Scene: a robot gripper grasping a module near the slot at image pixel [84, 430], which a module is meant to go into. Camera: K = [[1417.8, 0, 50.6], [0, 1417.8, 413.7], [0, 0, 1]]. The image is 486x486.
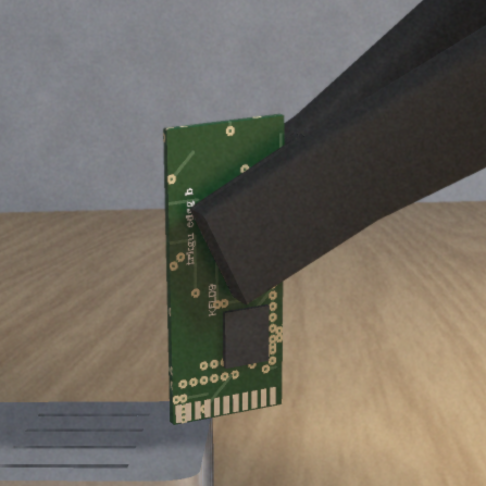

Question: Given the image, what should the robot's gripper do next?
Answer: Swing the module's top 10.7° away from the camera, pivoting on its leading end. Roll it 28.1° clockwise, as seen from its top. Move the module 28.3 mm left and 16.5 mm away from the camera. Then guide it straight in.
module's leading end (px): (226, 413)
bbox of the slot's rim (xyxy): [24, 428, 143, 431]
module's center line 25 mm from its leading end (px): (225, 289)
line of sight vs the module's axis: 68.0°
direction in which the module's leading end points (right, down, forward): [0.05, 0.93, 0.37]
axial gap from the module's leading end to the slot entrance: 6.2 mm
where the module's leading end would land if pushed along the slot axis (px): (226, 445)
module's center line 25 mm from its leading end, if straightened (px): (225, 284)
